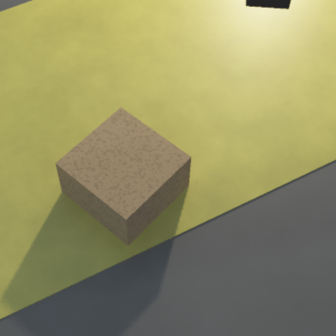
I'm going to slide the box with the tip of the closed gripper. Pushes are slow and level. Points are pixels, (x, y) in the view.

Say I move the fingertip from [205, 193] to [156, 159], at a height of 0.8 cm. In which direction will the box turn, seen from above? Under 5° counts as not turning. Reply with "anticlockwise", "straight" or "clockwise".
anticlockwise

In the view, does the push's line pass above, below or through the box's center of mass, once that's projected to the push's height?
Above it

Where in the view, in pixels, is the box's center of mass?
[124, 174]
